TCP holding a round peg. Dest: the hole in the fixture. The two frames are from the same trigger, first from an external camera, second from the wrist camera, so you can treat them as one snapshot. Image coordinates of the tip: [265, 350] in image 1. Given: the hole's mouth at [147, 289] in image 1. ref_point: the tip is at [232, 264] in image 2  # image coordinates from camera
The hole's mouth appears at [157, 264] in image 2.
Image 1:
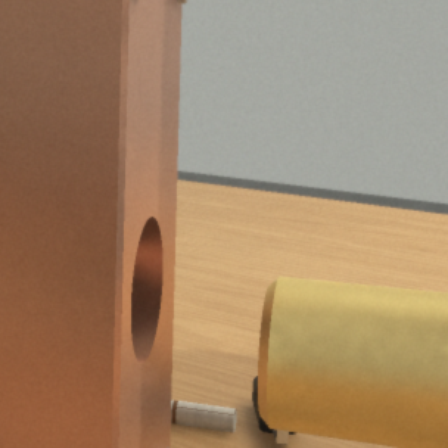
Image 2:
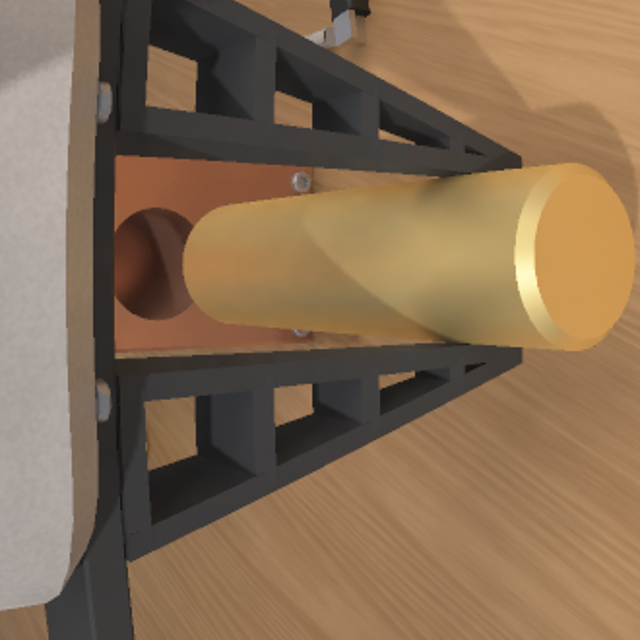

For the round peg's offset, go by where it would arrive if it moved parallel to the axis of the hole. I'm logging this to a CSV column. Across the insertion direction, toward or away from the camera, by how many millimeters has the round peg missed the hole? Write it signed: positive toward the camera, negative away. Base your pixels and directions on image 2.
-9.9
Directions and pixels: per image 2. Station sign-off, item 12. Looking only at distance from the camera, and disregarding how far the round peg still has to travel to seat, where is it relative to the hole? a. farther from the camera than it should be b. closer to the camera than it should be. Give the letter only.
a
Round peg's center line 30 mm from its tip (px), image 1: [424, 369]
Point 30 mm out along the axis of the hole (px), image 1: [294, 304]
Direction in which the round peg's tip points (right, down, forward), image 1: [-0.93, -0.04, 0.37]
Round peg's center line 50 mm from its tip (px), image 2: [347, 261]
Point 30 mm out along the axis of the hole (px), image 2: [207, 262]
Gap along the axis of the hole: 24.8 mm
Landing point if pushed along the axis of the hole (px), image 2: [189, 265]
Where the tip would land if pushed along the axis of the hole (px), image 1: [146, 335]
